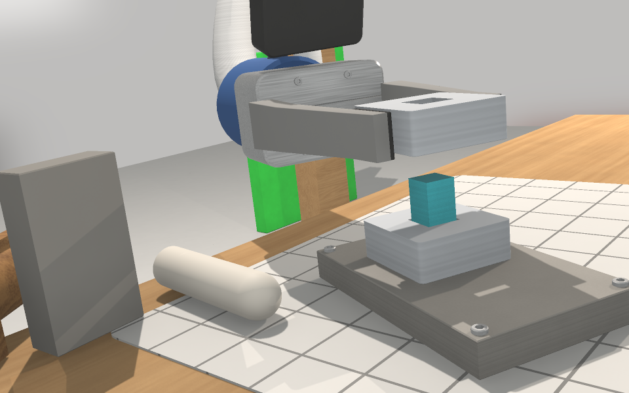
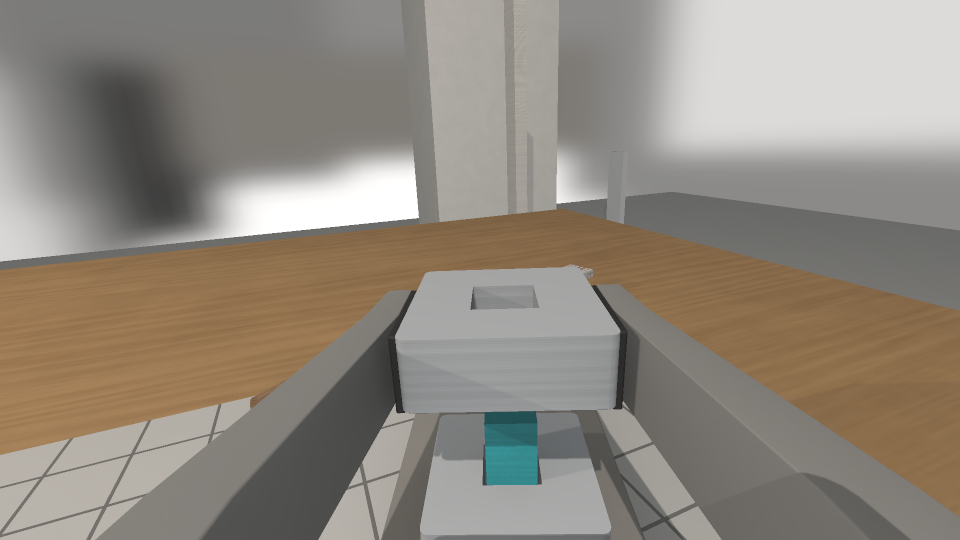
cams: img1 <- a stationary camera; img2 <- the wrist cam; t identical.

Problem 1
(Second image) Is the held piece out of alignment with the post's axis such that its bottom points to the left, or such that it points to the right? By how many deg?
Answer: 0 deg

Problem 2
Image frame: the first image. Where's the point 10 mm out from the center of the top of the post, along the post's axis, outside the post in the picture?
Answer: (429, 157)

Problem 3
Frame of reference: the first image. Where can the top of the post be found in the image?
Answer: (430, 177)

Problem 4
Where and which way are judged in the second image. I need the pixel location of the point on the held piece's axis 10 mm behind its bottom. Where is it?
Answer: (504, 327)

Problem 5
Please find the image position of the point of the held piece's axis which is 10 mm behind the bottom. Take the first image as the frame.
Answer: (428, 121)

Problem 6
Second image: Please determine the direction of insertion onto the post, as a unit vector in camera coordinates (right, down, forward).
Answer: [0.04, 0.95, 0.30]

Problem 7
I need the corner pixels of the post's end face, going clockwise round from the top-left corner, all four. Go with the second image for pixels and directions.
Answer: (485, 393), (532, 392), (537, 423), (484, 424)

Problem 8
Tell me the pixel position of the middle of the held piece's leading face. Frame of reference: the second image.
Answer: (505, 358)

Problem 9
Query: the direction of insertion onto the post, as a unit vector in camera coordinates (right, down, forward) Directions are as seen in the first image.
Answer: [0.11, 0.97, 0.23]

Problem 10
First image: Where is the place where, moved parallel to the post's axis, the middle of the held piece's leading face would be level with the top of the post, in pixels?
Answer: (432, 177)

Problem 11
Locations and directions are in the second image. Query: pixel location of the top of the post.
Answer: (509, 407)

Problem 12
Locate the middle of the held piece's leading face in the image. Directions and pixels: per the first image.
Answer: (429, 142)

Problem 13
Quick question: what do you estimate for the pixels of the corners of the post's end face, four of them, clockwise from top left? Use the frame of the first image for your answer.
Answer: (408, 178), (434, 172), (453, 177), (426, 183)

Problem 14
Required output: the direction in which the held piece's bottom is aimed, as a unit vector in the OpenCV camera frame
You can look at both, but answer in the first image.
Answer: [0.11, 0.97, 0.23]

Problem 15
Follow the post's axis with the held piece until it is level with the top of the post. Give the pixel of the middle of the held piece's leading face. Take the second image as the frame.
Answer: (506, 408)

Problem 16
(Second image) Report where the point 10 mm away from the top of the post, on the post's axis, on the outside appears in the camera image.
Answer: (509, 379)

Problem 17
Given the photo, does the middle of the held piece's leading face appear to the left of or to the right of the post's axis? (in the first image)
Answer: right

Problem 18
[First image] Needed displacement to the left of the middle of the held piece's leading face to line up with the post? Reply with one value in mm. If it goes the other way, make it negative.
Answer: 0.7
